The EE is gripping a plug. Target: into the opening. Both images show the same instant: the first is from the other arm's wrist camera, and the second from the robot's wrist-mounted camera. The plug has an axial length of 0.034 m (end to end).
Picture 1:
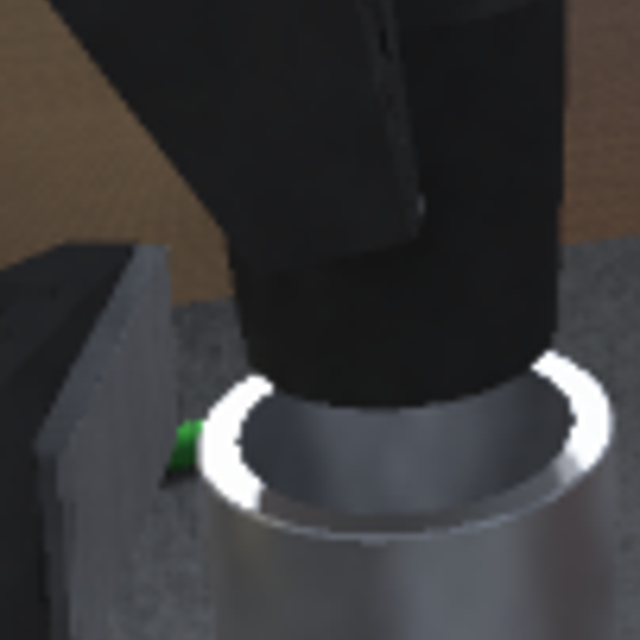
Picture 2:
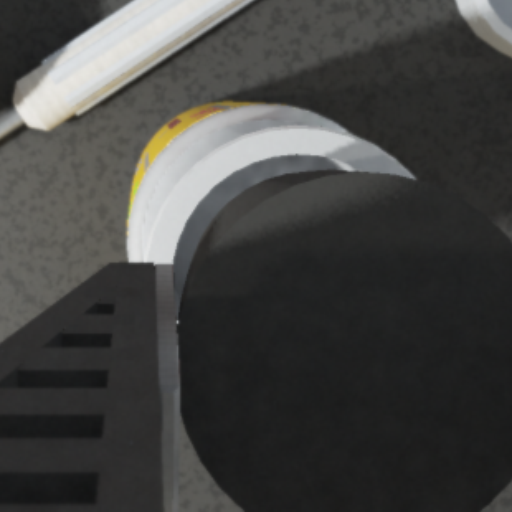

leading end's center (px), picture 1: (401, 335)
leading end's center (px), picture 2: (309, 294)
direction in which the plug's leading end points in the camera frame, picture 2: [-0.02, -0.02, 1.00]
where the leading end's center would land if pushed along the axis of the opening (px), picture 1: (406, 423)
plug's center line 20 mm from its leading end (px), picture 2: (337, 329)
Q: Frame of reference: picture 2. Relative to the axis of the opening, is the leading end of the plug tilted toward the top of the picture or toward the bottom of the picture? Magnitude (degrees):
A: 0°
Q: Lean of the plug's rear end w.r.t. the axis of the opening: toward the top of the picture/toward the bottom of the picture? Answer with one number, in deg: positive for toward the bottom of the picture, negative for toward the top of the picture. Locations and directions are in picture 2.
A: 0
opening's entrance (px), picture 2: (298, 281)
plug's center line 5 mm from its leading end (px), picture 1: (398, 285)
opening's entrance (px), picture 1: (406, 423)
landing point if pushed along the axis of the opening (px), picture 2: (299, 281)
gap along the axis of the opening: 9.1 mm
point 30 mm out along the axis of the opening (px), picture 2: (339, 330)
